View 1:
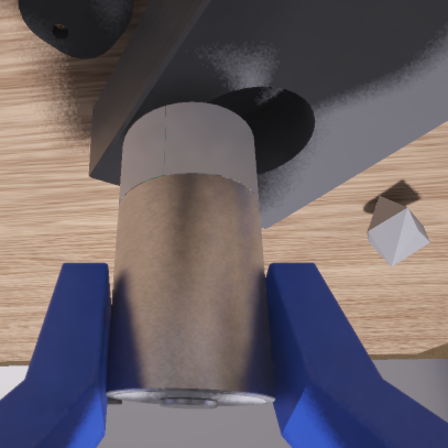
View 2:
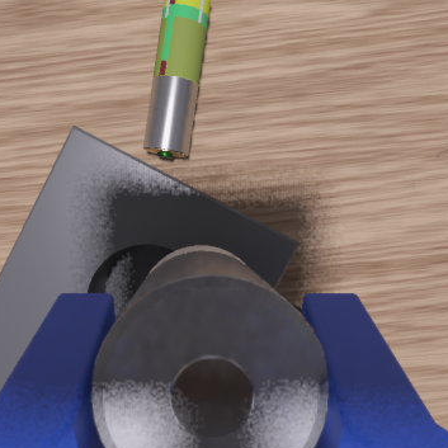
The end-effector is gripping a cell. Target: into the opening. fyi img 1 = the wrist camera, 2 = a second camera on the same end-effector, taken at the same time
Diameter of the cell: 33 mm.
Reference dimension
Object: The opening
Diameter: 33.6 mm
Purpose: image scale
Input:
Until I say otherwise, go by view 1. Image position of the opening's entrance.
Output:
(245, 139)
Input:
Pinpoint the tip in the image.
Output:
(187, 150)
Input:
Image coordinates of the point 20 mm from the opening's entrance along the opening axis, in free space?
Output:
(253, 205)
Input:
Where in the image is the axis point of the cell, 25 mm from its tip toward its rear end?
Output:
(187, 238)
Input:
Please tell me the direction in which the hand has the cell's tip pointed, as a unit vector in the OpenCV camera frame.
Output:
[0.04, -0.93, 0.38]
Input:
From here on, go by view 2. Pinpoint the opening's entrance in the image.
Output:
(146, 304)
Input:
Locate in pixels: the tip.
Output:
(200, 306)
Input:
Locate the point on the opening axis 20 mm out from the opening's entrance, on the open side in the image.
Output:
(135, 321)
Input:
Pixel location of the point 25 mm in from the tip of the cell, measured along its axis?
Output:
(203, 329)
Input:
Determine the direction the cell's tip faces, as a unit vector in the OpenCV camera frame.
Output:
[-0.04, -0.06, 1.00]
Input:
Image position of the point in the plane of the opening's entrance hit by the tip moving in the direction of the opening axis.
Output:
(201, 303)
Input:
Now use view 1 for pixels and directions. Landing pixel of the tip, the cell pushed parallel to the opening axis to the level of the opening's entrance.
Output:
(186, 140)
